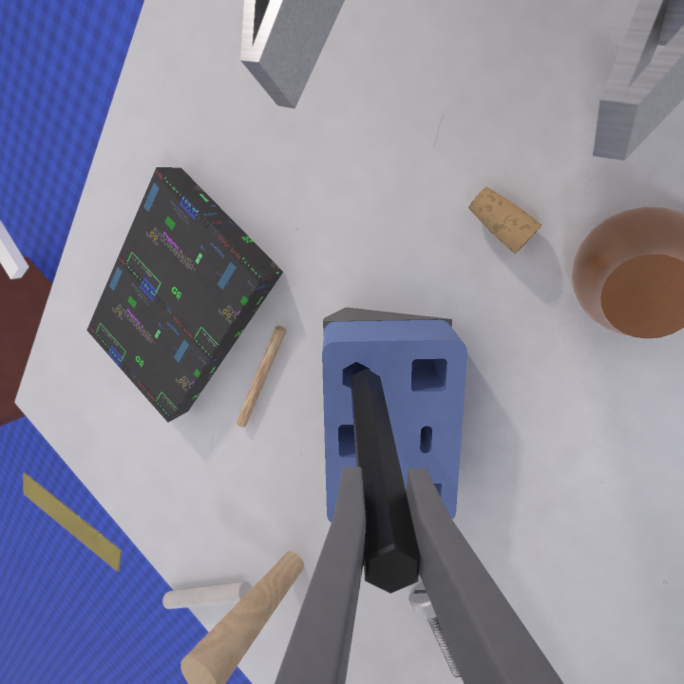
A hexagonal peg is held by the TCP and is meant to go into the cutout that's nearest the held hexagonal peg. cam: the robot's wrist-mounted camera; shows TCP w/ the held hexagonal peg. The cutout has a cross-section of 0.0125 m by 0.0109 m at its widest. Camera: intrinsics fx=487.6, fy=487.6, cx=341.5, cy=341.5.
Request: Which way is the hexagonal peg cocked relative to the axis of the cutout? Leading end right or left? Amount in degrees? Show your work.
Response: Leading end at (365, 383)
50 mm back along its center line: (375, 455)
If it were straight, that would be at (375, 455)
The difference has a component of 0.4 px right
At about 3.68 px/mm, that's 0.4 / 3.68 = 0.1 mm
Its tail end leans asin(0.1 / 50) = 0° that way
So: 0°

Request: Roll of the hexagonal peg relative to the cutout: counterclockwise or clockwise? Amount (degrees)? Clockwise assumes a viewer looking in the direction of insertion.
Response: clockwise, 2°

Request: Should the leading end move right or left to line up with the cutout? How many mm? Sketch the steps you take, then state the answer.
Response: Leading end at (365, 383), cutout at (356, 376)
Gap along the axis ≈ 8.1 mm
Pushed straight in, it lands at (364, 374)
Its miss has a component of 8.0 px right
Scale that way ≈ 2.59 px/mm
Offset = 8.0 / 2.59 = 3.1 mm
So: left, 3.1 mm

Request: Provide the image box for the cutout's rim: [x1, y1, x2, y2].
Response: [342, 362, 370, 390]

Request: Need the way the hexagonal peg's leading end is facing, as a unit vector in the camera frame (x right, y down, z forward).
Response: [-0.01, -0.31, 0.95]

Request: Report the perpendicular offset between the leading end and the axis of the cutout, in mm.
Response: 3.1 mm
